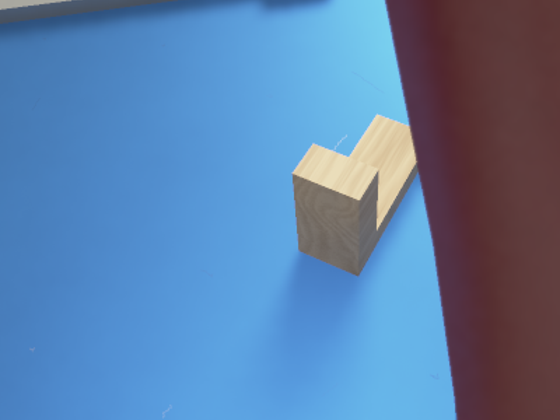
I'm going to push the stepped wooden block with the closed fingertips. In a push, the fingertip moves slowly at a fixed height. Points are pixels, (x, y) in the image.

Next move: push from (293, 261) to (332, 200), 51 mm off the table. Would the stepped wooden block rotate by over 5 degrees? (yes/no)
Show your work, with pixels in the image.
In the image, it goes mostly up.
The center of mass is at (355, 195). Projected to the push's height, it's at (355, 163).
The push's line passes through the center of mass.
Pushing up, through the center of mass, slides it with almost no turn.
Answer: no
